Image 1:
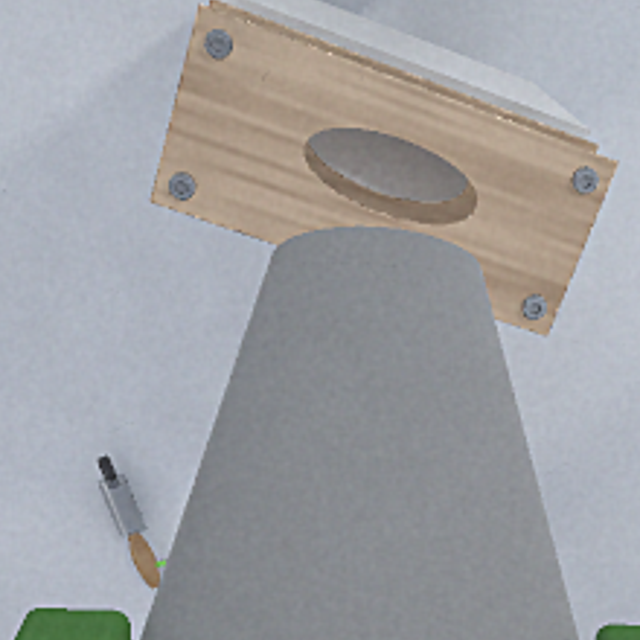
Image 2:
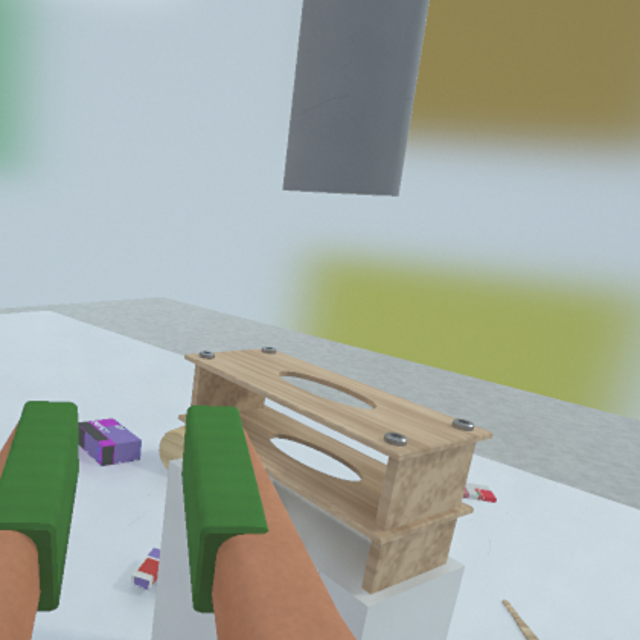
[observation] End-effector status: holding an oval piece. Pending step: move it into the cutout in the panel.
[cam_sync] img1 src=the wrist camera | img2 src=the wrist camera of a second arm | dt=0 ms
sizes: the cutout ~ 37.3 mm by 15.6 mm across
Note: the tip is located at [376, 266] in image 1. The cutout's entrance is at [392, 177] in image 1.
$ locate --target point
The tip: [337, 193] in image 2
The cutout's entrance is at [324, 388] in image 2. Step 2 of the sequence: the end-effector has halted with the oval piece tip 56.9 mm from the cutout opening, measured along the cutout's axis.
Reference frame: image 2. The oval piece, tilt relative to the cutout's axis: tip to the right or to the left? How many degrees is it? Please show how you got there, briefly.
Tip at [337, 193]
30 mm back along its center line: [352, 75]
If it were straight, that would be at [356, 75]
The difference has a component of 3.6 px to the left
At about 3.89 px/mm, that's 3.6 / 3.89 = 0.9 mm
Its rear end leans asin(0.9 / 30) = 2° that way, so its tip points to the right
Answer: right, 2°
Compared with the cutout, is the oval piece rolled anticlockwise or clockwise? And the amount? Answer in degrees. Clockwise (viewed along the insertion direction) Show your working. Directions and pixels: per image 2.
Across its tip, its midline runs from [285, 190] to [396, 196]
Matched to the cutout, that would run from [294, 191] to [386, 195]
So it's rolled about 16° anticlockwise
Answer: anticlockwise, 16°
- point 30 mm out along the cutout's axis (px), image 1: [397, 207]
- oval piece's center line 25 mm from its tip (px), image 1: [375, 311]
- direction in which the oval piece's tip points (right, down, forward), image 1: [-0.03, -0.47, 0.88]
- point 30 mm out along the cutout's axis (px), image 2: [341, 290]
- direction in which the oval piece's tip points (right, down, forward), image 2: [-0.06, 0.96, 0.27]
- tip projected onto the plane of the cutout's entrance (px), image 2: [305, 387]
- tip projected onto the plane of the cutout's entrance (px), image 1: [371, 197]
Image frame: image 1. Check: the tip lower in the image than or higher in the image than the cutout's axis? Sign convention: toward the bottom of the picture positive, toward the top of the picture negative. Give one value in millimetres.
4.0
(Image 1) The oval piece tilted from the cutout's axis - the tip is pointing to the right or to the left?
right
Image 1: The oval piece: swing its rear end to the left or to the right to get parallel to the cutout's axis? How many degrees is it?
right, 2°
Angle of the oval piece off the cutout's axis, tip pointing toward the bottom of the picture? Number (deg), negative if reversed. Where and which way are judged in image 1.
-1
